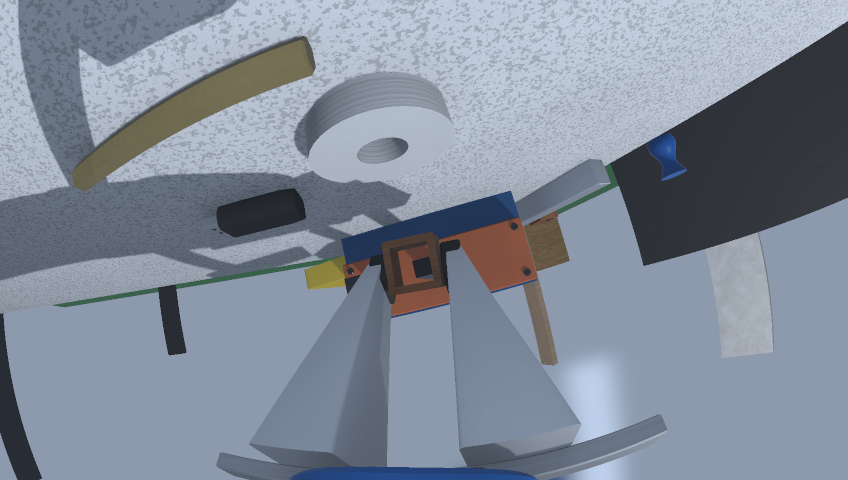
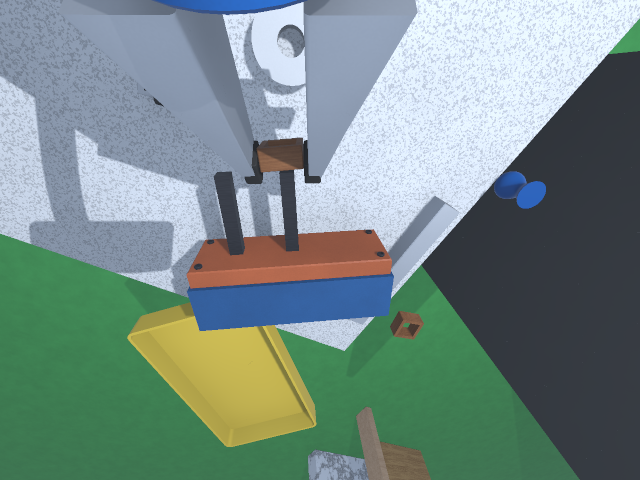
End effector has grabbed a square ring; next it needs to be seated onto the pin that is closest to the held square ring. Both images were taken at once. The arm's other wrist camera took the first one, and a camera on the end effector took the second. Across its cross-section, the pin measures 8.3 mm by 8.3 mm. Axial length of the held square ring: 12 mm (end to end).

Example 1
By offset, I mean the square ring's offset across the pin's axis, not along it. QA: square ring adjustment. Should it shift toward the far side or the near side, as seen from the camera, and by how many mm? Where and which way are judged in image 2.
Near side, 1.1 mm
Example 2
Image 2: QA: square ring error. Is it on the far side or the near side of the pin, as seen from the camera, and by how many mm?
Far side, 1.1 mm
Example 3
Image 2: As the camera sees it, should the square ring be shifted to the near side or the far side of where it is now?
the near side
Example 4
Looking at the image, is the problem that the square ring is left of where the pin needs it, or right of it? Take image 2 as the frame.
It's left of it.
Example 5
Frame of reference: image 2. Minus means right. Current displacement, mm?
1.3 mm
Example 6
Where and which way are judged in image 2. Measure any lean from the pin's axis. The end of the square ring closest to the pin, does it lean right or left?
It leans right.
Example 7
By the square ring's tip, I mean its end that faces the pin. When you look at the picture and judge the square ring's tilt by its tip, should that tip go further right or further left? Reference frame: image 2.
The tip should go further left.
